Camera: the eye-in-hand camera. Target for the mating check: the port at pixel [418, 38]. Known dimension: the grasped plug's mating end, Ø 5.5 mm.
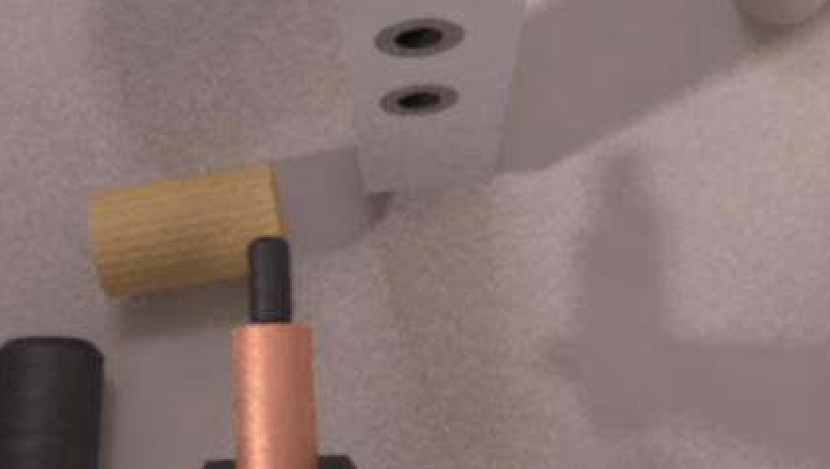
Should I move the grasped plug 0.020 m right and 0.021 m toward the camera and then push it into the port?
Not yet. Swing the grasped plug's tail end 6° toward the camera, pivoting on its tip. Then make that move, and push it straight in.
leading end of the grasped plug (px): (268, 239)
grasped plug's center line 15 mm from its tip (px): (273, 361)
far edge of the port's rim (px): (418, 48)
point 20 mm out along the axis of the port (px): (437, 203)
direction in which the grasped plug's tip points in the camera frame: [-0.05, -0.94, 0.34]
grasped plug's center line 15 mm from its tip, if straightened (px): (273, 359)
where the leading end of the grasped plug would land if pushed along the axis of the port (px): (263, 115)
